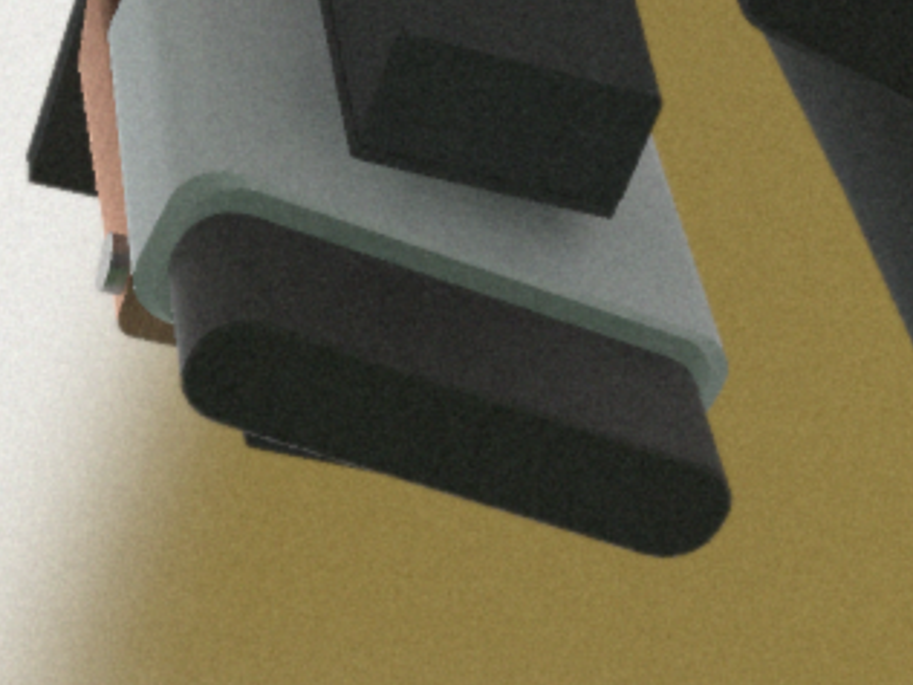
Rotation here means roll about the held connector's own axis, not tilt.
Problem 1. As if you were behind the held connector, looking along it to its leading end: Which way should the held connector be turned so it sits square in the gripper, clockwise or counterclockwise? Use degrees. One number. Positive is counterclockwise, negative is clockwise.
-6.9

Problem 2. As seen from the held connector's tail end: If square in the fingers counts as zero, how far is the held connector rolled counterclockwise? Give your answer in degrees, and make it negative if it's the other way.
+6.9
